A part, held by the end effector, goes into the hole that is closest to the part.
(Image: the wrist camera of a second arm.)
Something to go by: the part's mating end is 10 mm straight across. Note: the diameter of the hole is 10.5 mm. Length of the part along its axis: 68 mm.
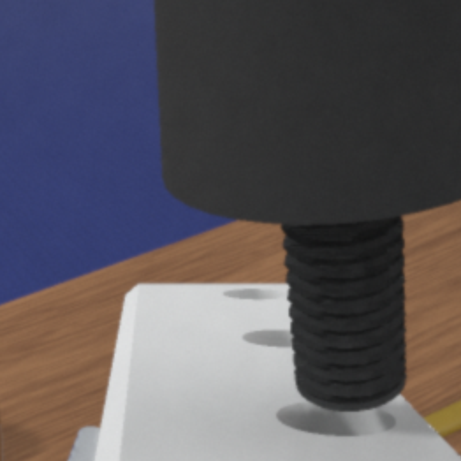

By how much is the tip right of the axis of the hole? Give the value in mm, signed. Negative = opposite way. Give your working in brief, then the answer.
Tip at (350, 382), hole at (335, 417)
Gap along the axis ≈ 3.0 mm
Pushed straight in, it lands at (348, 414)
Its miss has a component of 13.3 px right
Scale that way ≈ 11.45 px/mm
Offset = 13.3 / 11.45 = 1.2 mm
=> +1.2

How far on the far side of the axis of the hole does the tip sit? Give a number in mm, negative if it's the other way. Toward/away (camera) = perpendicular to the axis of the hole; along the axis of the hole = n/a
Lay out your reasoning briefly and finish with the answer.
Tip at (350, 382), hole at (335, 417)
Gap along the axis ≈ 3.0 mm
Pushed straight in, it lands at (348, 414)
Its miss has a component of 3.7 px away from the camera
Scale that way ≈ 3.26 px/mm
Offset = 3.7 / 3.26 = 1.1 mm
=> +1.1

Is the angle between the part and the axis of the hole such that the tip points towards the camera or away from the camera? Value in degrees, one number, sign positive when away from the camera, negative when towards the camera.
+19

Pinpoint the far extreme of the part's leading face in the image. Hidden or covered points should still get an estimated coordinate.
(349, 354)

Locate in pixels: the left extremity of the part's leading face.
(296, 383)

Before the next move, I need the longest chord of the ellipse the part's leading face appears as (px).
110 px

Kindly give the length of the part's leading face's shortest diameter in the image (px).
59 px

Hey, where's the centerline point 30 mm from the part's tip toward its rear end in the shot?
(332, 39)

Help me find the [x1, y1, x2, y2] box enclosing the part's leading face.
[296, 354, 405, 413]

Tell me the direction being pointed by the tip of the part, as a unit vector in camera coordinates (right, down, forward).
[0.15, 0.87, 0.48]

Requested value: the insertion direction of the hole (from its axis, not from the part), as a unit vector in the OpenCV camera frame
[0.00, 0.98, 0.20]

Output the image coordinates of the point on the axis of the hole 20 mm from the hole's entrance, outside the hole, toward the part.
(344, 190)
